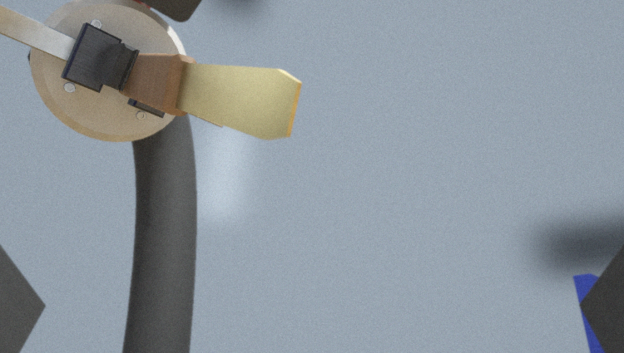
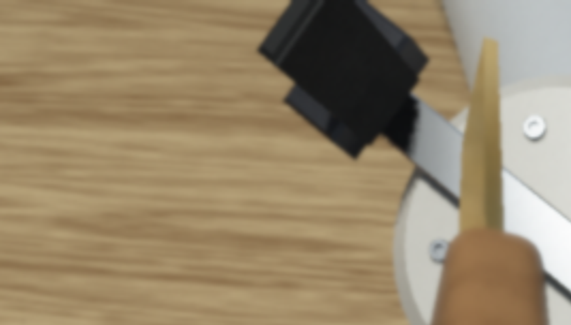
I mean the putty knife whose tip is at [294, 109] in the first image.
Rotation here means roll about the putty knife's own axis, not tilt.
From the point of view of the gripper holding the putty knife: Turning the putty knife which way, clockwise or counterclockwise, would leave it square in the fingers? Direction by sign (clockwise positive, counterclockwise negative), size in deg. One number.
-12.0
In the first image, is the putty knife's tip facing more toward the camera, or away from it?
Toward
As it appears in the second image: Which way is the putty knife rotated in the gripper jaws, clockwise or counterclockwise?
Clockwise
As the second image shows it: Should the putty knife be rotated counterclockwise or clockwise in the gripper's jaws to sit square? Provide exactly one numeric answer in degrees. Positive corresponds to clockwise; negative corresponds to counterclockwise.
-12.0
